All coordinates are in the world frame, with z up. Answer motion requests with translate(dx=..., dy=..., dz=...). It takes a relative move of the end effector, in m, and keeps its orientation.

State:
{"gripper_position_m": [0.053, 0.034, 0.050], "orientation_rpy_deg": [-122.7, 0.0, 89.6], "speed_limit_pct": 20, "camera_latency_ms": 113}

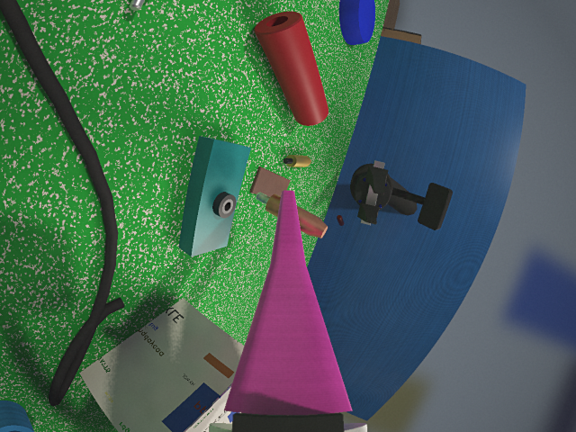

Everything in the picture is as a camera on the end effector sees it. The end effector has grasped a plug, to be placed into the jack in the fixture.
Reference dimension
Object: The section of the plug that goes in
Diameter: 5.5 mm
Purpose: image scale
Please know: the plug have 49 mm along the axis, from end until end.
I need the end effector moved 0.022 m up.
translate(dx=0.000, dy=0.000, dz=0.022)
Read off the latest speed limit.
20%
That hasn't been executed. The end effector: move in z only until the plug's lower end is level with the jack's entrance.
translate(dx=0.000, dy=0.000, dz=-0.009)
